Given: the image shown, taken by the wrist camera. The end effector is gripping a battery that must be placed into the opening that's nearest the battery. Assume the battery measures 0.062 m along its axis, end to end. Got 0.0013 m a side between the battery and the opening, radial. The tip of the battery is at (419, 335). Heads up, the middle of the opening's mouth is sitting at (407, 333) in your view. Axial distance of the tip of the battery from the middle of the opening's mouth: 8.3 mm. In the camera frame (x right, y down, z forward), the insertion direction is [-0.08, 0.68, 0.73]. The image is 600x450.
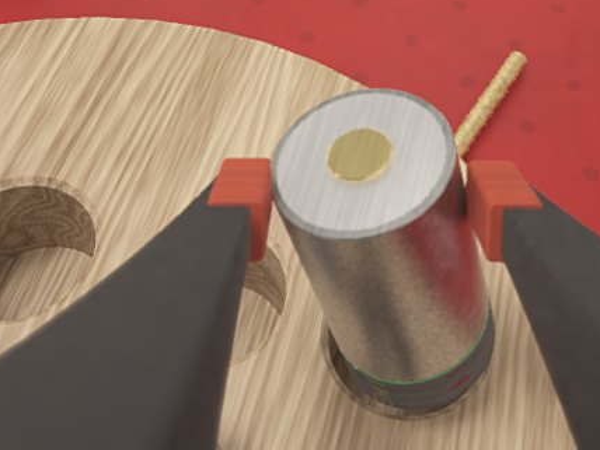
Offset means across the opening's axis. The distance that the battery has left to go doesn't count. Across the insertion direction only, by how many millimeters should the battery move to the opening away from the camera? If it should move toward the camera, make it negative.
+4.0 mm
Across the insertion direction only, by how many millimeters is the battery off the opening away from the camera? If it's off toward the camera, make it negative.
-4.0 mm
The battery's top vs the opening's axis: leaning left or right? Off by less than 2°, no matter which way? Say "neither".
Left
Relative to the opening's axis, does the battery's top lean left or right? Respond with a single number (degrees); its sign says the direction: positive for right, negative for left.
-15
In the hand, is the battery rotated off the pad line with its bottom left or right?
Right
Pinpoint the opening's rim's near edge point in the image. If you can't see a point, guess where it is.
(392, 410)
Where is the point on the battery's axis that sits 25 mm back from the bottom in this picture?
(398, 272)
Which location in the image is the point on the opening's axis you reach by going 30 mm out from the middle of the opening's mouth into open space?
(419, 266)
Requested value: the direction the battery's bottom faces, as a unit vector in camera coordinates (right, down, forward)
[0.18, 0.72, 0.67]
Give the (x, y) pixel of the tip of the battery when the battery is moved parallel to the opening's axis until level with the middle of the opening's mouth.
(415, 352)
